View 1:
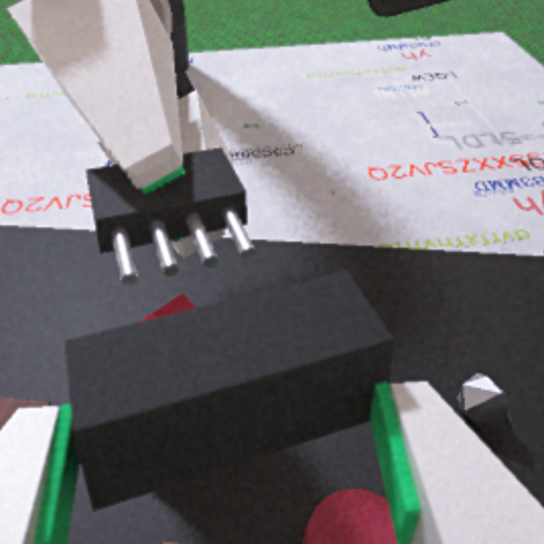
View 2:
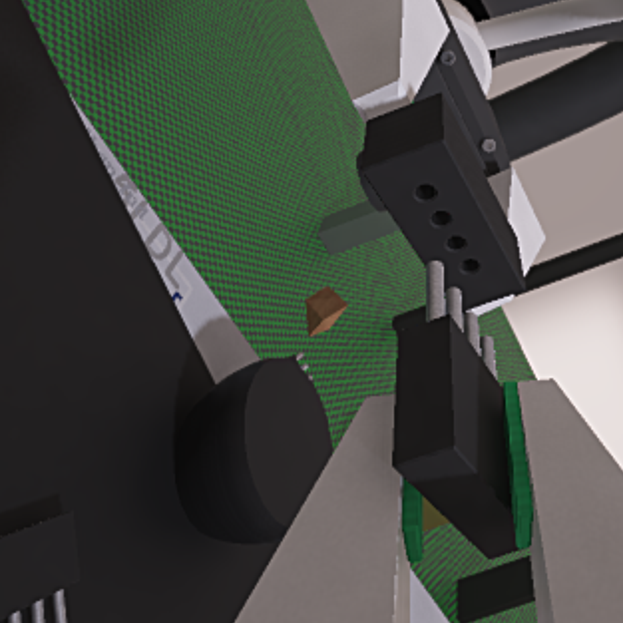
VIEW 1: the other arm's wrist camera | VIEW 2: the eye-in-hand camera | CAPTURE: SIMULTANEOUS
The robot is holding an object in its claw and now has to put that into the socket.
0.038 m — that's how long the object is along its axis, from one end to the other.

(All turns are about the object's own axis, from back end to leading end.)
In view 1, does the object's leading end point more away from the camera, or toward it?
toward
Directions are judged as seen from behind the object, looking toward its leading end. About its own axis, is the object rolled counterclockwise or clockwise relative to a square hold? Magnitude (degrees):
22° counterclockwise
